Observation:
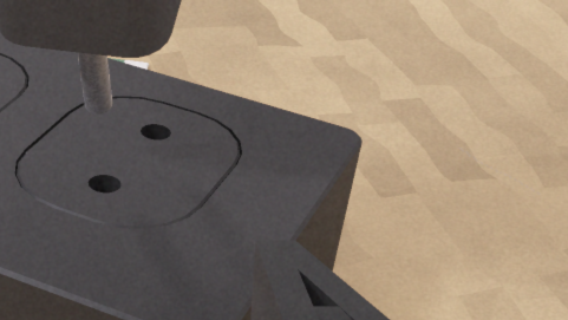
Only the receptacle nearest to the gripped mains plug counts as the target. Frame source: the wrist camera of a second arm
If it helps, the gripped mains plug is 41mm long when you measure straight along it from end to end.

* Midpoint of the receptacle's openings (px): (131, 156)
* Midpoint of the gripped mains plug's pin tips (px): (113, 61)
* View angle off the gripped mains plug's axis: 44.7°
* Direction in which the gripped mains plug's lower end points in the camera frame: [0.08, 0.53, 0.85]
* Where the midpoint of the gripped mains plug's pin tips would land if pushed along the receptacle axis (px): (107, 137)
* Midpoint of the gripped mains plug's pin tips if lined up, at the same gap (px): (137, 80)

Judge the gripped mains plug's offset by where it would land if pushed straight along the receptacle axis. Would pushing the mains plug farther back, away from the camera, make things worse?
Yes

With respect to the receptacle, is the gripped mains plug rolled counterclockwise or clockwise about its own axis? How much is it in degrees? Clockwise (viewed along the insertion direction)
Counterclockwise, 13.4°

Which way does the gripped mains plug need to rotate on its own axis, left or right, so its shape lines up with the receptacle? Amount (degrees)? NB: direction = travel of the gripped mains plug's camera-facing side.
Left, 13.4°

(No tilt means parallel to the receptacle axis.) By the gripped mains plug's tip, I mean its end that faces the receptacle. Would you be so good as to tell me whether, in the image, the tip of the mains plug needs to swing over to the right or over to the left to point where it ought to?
It needs to swing 7.1° over to the left.

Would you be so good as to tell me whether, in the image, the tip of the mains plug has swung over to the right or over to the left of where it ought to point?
It has swung 7.1° over to the right.

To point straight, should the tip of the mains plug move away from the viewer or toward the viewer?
toward

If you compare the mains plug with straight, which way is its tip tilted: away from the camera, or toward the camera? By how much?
Away from the camera, 18.9 degrees
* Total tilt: 20.1°
